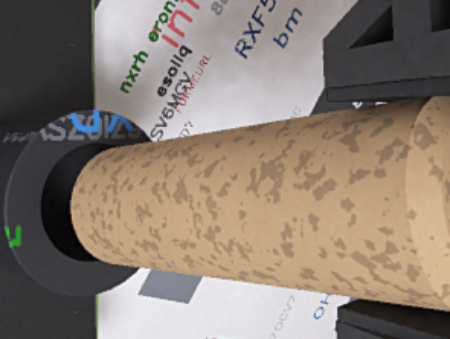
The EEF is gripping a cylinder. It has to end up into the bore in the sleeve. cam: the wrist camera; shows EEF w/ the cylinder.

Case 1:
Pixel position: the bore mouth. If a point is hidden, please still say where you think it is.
[96, 201]
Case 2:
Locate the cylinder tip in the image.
[117, 204]
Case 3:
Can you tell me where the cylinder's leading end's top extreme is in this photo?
[123, 160]
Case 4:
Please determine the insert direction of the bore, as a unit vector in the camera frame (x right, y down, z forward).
[-0.66, 0.06, 0.75]
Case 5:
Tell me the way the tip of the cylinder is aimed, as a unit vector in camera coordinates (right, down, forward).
[-0.66, 0.14, 0.74]
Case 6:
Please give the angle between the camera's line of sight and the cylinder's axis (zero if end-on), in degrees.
31°
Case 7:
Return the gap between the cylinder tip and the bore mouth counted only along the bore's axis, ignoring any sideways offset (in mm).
8.9 mm
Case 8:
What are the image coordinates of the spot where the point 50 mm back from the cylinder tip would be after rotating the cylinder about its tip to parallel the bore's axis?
[365, 241]
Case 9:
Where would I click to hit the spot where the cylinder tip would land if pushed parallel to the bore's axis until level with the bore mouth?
[93, 201]
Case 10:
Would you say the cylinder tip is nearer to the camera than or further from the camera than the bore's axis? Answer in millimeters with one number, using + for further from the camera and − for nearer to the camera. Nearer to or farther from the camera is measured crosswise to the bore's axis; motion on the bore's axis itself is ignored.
-0.8
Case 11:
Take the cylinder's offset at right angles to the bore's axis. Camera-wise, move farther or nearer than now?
Farther
